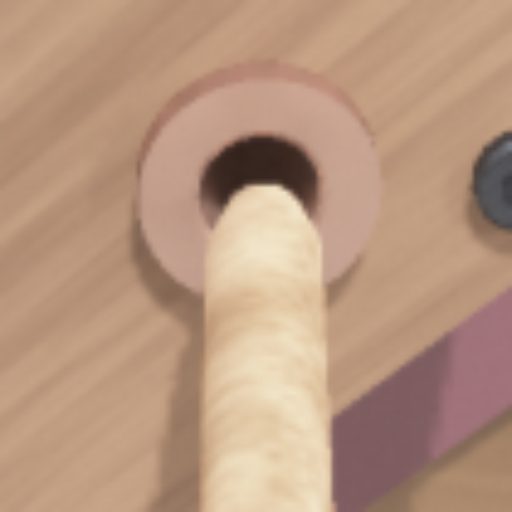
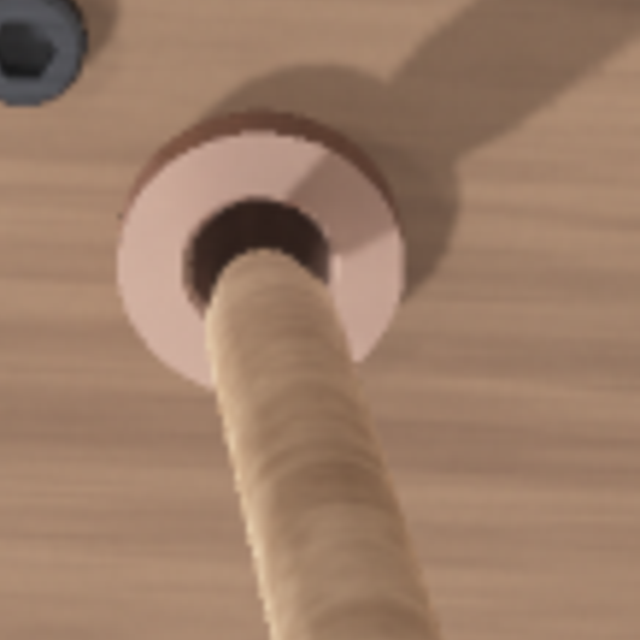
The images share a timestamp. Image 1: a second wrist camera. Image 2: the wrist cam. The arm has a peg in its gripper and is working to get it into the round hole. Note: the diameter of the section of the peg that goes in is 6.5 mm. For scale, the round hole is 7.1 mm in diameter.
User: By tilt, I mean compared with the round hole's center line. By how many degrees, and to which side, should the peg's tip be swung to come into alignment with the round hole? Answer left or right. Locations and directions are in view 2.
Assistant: 7.0 degrees, right
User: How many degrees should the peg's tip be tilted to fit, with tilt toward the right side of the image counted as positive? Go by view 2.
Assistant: 7.0°
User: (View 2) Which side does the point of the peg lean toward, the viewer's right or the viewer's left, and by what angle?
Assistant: The viewer's left, 7.0°
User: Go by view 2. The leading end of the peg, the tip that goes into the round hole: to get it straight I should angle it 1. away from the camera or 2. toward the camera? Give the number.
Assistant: 2
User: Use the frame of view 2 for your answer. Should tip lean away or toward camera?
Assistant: toward
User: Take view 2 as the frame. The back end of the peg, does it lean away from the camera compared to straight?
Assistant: No
